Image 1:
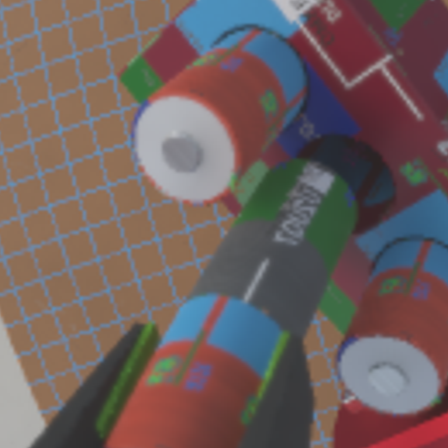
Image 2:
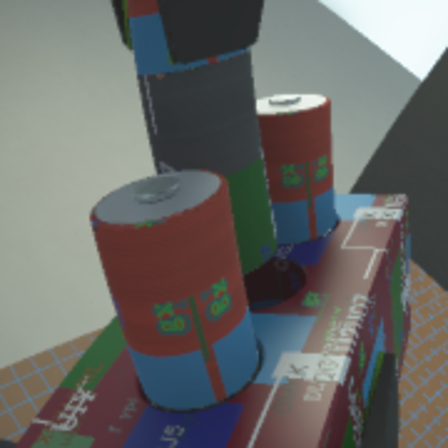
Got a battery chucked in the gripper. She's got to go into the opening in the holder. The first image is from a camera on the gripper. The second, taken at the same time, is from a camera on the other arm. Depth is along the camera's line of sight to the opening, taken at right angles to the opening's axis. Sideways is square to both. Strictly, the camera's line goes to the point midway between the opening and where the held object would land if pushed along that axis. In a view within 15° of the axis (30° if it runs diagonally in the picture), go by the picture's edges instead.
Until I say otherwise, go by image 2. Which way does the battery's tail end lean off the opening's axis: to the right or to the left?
Left

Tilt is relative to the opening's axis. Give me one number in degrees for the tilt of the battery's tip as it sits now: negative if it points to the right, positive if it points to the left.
-3°

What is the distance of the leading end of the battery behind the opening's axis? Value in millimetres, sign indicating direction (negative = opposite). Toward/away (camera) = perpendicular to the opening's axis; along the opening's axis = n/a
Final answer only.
4.3

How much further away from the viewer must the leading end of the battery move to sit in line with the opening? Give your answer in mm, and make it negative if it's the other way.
-4.3

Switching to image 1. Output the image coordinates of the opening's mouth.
[340, 185]

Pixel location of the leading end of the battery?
[307, 203]

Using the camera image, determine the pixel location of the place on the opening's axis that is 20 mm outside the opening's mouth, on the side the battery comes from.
[307, 239]

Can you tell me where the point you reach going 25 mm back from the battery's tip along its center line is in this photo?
[264, 284]

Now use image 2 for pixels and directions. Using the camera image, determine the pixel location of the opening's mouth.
[253, 280]

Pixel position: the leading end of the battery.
[229, 253]

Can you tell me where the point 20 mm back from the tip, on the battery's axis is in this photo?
[209, 162]

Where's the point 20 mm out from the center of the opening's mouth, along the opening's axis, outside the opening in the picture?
[239, 187]

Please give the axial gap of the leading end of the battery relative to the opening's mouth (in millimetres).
4.9

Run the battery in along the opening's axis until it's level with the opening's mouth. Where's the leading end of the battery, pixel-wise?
[233, 275]

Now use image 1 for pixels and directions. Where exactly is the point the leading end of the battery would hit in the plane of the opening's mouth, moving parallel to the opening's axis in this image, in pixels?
[316, 191]

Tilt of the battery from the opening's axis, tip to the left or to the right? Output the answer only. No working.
Left

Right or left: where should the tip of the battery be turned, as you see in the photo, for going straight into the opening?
right
